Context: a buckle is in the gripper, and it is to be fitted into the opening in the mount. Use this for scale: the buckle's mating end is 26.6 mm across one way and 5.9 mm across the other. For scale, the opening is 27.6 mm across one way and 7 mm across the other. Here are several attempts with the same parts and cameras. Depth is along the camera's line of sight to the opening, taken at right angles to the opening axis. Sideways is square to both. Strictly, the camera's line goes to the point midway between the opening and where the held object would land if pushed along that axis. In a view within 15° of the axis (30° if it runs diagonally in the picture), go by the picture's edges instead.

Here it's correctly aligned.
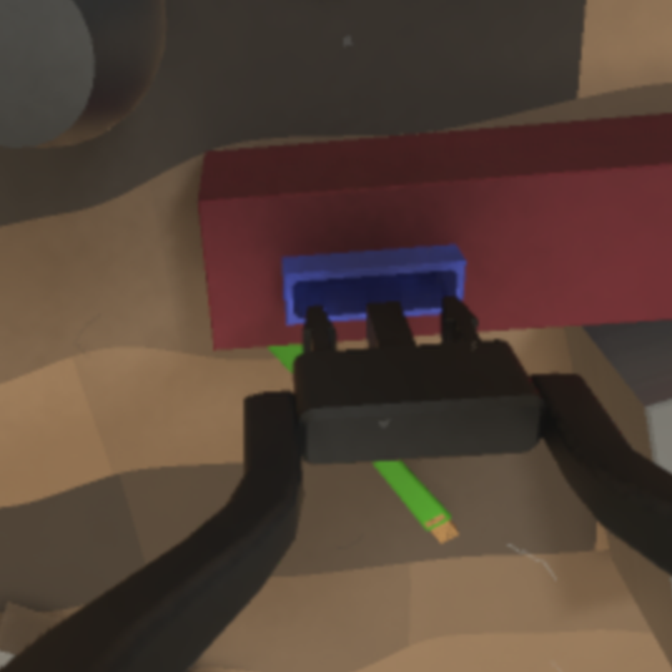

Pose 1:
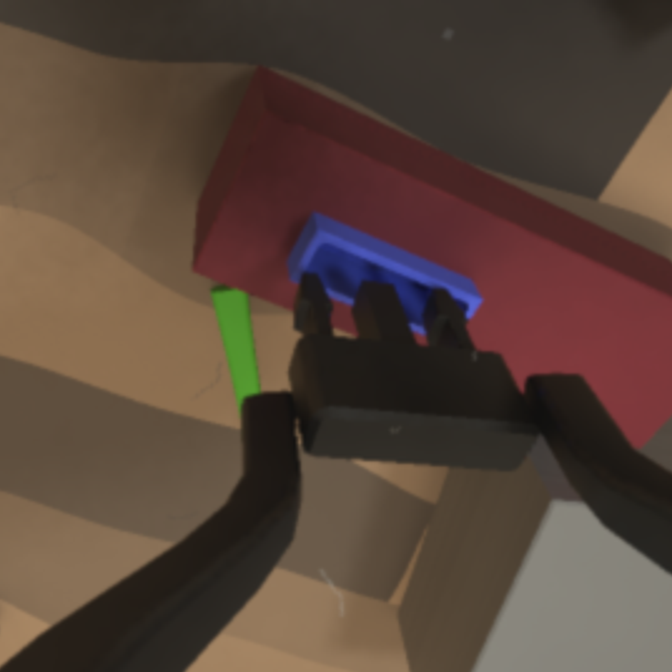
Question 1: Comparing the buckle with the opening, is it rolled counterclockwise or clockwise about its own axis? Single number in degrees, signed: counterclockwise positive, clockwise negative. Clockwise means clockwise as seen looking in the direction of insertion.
14
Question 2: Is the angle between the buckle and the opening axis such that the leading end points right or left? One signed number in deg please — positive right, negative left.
0
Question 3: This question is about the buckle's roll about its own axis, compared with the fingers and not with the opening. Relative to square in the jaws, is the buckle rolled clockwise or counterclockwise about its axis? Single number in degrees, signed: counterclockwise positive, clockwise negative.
-15
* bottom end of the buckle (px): (371, 295)
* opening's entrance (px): (387, 291)
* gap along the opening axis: 2 mm

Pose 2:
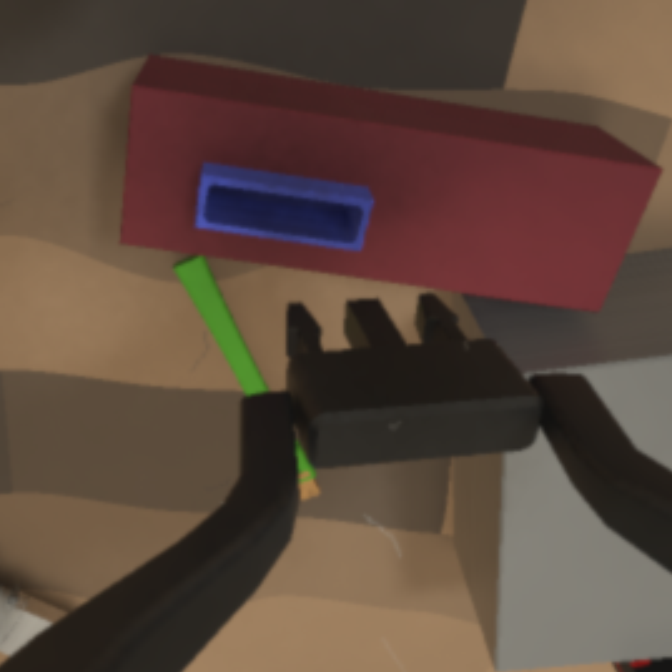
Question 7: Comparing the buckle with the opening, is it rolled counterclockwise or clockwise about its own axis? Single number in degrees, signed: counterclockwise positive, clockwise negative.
9
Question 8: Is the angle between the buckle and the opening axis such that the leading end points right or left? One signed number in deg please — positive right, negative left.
-7
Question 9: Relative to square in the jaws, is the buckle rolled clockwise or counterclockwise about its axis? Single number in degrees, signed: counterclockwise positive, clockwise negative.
-4
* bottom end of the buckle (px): (359, 313)
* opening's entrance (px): (283, 214)
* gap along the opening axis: 20 mm

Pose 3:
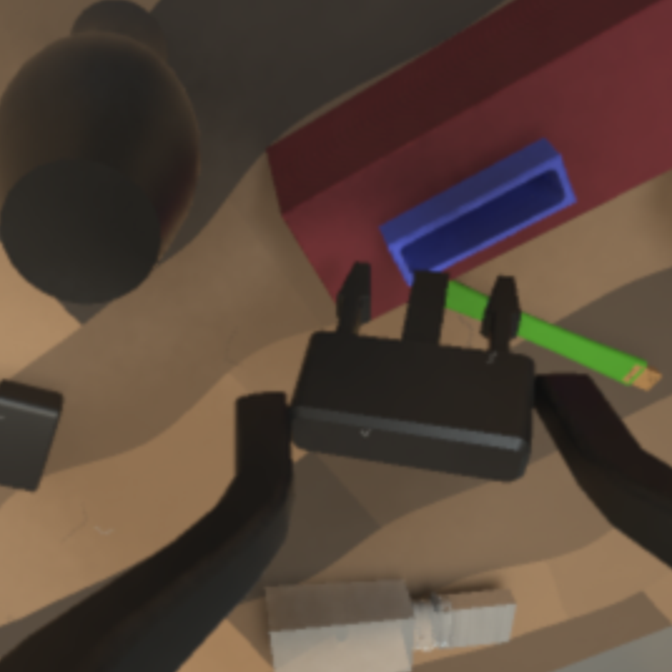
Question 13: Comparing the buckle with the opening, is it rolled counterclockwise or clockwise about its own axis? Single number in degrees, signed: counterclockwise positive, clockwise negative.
-26
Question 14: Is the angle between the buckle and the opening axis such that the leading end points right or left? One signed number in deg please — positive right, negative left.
22
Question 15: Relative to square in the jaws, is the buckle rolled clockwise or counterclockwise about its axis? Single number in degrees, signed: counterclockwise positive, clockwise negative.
1
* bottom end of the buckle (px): (430, 283)
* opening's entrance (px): (481, 224)
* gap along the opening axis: 15 mm

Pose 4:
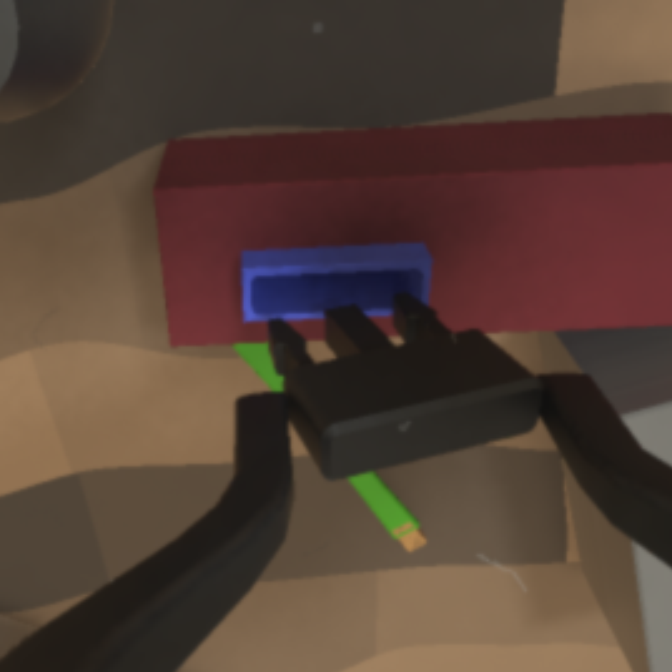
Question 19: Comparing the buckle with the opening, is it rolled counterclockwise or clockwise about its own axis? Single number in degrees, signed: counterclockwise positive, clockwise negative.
2
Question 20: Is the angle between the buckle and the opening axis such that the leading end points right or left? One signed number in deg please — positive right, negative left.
-16
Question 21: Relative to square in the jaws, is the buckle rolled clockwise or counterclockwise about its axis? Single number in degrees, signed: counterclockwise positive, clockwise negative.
0
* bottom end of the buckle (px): (338, 321)
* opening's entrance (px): (336, 292)
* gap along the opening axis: 4 mm

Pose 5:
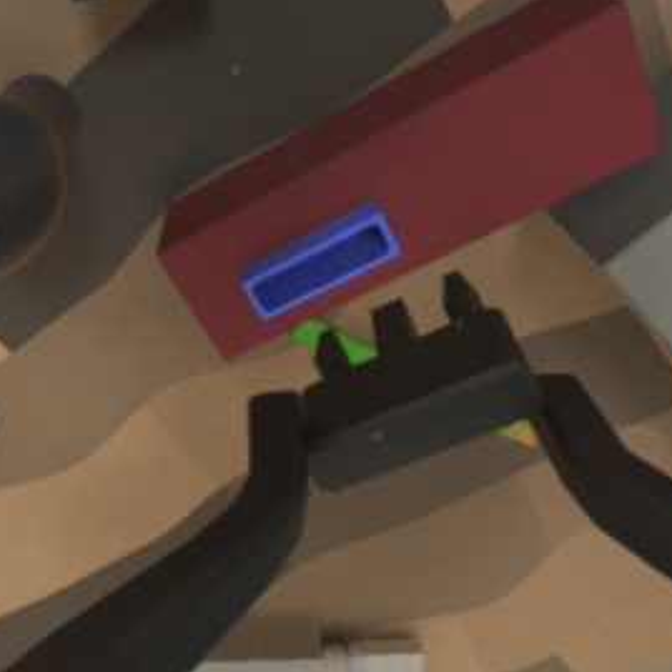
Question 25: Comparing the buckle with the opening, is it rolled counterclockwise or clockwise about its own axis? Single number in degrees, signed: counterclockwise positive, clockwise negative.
1
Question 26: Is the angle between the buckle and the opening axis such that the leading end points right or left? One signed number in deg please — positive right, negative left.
4
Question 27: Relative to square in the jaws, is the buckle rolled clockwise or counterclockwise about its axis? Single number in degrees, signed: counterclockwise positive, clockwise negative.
25
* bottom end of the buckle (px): (393, 317)
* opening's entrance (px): (319, 269)
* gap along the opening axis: 30 mm

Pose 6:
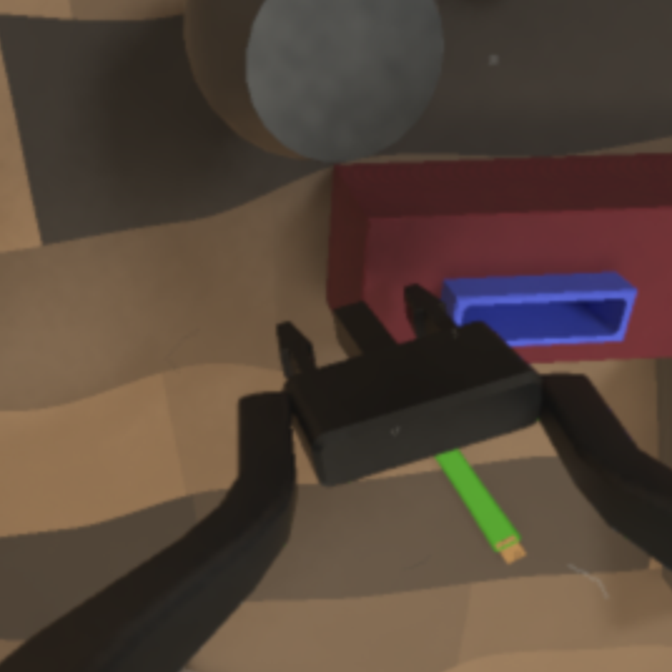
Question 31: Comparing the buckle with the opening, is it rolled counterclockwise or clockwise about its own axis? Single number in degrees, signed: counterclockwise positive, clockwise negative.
12
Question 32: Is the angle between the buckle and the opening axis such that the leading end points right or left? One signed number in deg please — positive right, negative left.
-6
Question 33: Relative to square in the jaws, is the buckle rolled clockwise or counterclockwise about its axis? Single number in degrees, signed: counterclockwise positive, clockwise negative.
8
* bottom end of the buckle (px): (349, 319)
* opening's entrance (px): (542, 320)
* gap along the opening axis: 2 mm

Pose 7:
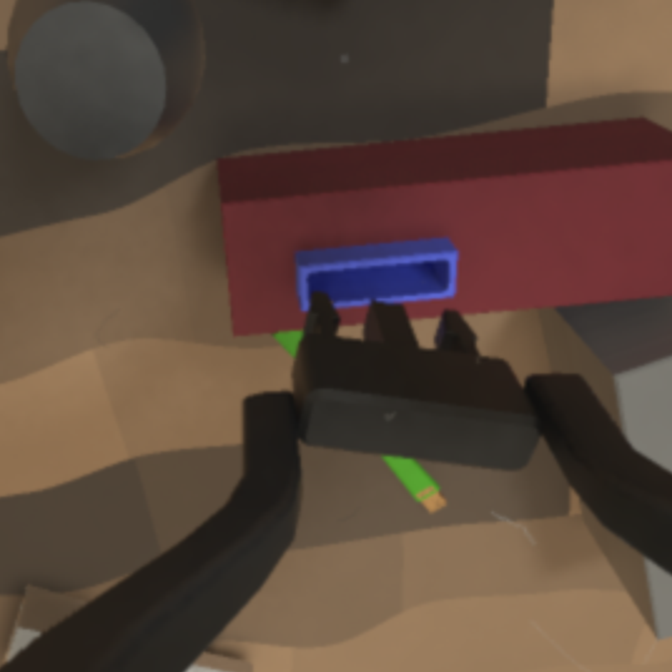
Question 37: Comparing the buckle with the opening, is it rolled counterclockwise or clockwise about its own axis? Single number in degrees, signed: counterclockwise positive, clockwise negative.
-13
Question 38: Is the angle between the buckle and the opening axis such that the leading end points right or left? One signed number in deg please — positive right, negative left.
3
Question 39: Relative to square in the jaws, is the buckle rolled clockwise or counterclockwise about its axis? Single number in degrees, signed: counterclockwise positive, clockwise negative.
-13
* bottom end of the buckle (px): (381, 317)
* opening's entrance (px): (378, 282)
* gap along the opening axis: 26 mm
